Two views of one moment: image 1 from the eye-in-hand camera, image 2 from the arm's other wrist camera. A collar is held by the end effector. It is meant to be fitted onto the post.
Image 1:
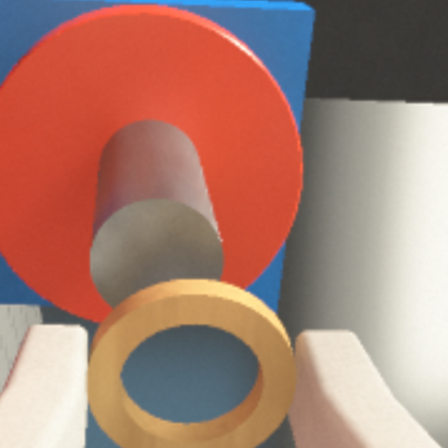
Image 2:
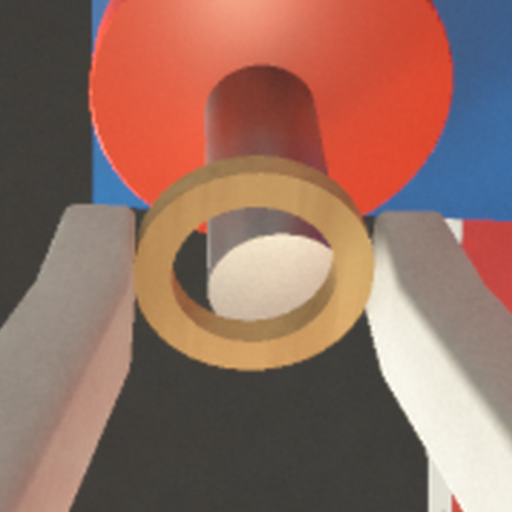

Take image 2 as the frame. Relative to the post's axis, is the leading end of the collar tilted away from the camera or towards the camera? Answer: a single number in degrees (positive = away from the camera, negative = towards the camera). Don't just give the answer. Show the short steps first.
Leading end at (251, 256)
10 mm back along its center line: (256, 298)
If it were straight, that would be at (255, 303)
The difference has a component of 4.9 px towards the camera
At about 5.4 px/mm, that's 4.9 / 5.4 = 0.9 mm
Its tail end leans asin(0.9 / 10) = 5° that way, so its leading end points away from the camera
Final answer: 5
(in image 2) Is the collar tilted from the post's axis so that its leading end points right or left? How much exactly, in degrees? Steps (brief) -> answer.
Leading end at (251, 256)
10 mm back along its center line: (256, 298)
If it were straight, that would be at (255, 303)
The difference has a component of 1.1 px right
At about 7.31 px/mm, that's 1.1 / 7.31 = 0.2 mm
Its tail end leans asin(0.2 / 10) = 1° that way, so its leading end points left
Final answer: Left, 1°
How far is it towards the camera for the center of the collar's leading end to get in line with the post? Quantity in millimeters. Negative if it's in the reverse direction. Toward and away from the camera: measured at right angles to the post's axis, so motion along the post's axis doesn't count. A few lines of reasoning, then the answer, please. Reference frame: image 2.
Image 2: leading end at (251, 256), post at (278, 289)
Image 1: leading end at (189, 367), post at (156, 263)
Let g be the gap along the axis, d the offset away from image 2's camera, and s the offset to the right in image 2
s ≈ -3.6 mm
In image 2 it looks -5.1 mm out along the axis: 0.67 g + 0.74 d + 0.01 s = -5.1
In image 1 it looks 17.7 mm out along the axis: 0.39 g - 0.92 d + 0.03 s = 17.7
Solving: g = 9.4 mm, d = -15.4 mm
Final answer: -15.4
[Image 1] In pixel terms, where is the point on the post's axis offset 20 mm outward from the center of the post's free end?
(161, 315)
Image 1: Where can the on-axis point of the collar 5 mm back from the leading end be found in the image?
(191, 385)
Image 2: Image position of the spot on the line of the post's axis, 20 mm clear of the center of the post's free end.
(288, 382)
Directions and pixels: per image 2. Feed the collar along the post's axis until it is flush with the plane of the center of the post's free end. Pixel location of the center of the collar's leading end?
(248, 216)
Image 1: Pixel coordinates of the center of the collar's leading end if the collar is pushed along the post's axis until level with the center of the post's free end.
(185, 341)
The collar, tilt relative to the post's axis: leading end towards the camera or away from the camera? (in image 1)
Towards
